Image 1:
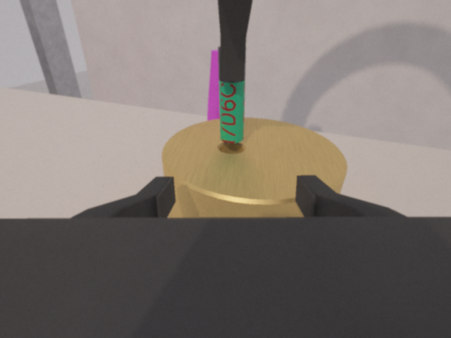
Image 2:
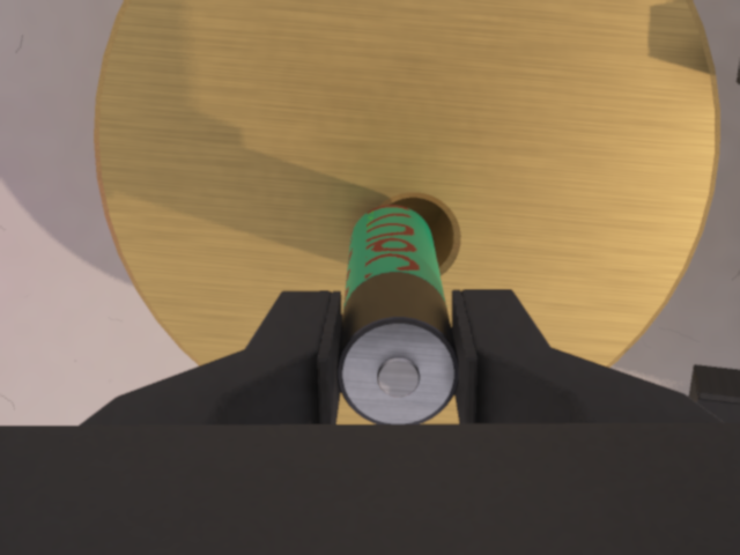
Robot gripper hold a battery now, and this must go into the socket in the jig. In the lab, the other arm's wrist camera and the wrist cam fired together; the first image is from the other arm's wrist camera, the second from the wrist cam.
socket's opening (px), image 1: (231, 147)
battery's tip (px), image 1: (231, 138)
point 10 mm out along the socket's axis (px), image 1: (231, 135)
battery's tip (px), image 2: (391, 244)
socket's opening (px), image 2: (413, 239)
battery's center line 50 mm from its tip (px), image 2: (396, 334)
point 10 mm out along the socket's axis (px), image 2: (414, 251)
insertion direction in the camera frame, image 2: [0.03, -0.30, 0.95]
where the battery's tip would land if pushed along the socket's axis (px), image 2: (391, 238)
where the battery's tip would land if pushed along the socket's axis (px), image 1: (231, 144)
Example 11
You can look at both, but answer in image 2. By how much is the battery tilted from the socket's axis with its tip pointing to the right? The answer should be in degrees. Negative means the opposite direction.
-1
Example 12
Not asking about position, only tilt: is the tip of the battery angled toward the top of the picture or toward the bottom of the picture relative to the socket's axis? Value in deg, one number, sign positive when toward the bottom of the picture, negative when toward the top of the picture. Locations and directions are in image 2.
-2
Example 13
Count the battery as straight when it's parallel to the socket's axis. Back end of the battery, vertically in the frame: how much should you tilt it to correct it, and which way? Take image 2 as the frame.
2°, up
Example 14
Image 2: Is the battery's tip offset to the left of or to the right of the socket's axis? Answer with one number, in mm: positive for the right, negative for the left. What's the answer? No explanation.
-5
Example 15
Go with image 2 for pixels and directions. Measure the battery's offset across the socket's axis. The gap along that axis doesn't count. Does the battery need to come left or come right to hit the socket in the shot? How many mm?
Right, 5 mm
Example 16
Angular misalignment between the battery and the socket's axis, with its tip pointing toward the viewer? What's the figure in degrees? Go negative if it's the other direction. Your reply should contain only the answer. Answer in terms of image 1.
-1
